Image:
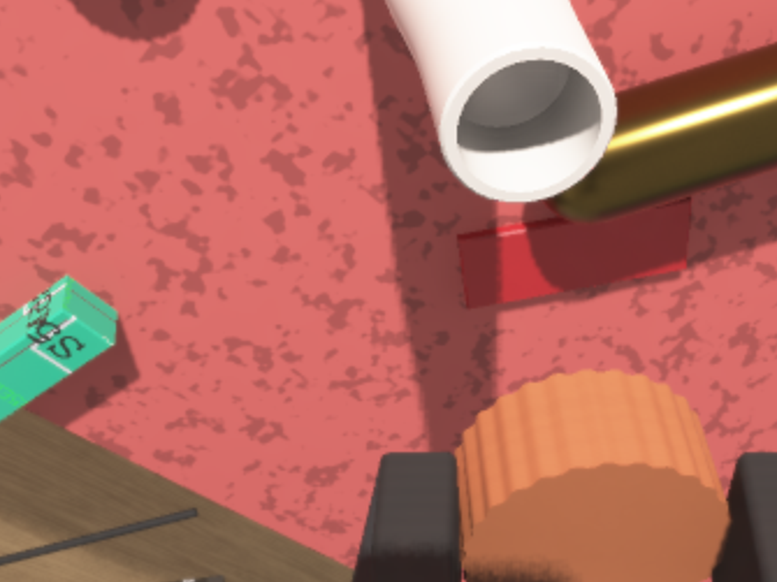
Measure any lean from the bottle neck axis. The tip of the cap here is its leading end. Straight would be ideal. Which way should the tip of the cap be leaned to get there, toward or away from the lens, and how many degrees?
Toward the lens, 3°
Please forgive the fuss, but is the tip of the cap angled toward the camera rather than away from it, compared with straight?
No
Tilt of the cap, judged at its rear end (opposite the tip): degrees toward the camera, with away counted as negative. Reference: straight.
3°
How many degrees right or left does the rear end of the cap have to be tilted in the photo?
4° right.
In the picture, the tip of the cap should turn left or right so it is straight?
left
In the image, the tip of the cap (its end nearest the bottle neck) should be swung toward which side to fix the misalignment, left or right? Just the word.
left
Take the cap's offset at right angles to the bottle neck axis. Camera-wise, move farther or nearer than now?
Nearer
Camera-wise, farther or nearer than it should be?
Farther
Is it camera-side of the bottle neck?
No.
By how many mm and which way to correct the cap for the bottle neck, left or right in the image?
7 mm right
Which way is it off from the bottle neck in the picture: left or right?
Left
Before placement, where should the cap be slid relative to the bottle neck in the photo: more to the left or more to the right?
It should be slid more to the right.
